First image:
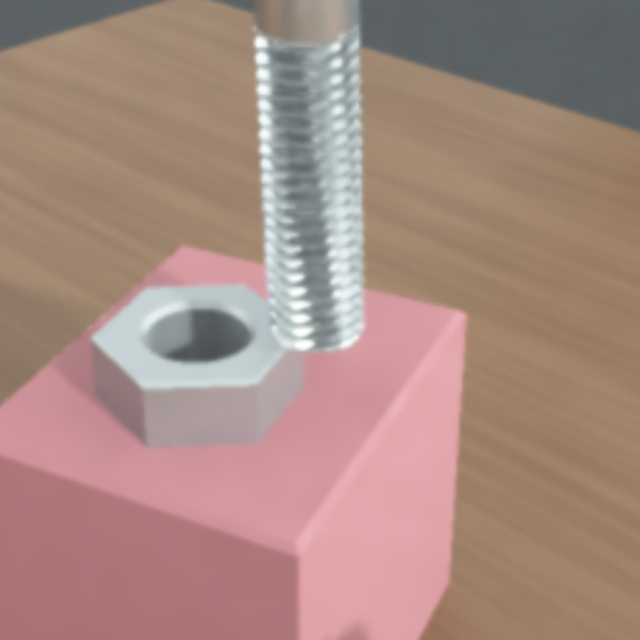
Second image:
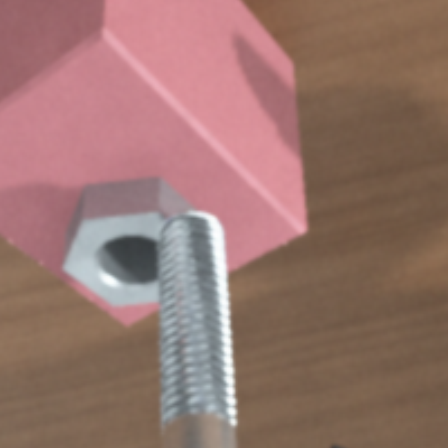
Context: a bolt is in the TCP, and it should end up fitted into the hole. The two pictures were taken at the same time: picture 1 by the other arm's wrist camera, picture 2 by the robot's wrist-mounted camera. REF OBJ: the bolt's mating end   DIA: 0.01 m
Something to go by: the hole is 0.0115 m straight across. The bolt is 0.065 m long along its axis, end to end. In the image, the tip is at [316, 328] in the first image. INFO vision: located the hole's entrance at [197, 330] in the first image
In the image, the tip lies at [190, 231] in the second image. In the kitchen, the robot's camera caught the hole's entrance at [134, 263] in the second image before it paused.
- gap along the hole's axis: 3 mm
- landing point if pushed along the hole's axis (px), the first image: [316, 349]
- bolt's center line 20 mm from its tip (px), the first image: [311, 159]
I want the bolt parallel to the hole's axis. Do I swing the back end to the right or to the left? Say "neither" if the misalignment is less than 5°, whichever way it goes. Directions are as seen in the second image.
neither
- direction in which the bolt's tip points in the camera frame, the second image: [-0.06, -0.88, 0.47]
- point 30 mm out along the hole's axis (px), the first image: [188, 72]
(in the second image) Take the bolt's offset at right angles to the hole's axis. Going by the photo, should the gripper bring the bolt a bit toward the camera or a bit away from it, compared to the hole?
A bit away from the camera, 10 mm.
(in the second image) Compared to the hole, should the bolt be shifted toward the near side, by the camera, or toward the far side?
Toward the far side, 10 mm.
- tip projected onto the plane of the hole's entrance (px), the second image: [190, 218]
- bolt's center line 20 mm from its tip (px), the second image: [195, 343]
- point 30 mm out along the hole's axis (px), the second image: [129, 423]
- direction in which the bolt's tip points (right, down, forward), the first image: [0.07, 0.88, 0.47]
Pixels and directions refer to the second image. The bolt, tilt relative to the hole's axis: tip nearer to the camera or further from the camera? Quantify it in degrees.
2.8° nearer
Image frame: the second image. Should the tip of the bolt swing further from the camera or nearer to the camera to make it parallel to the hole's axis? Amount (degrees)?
2.8° further
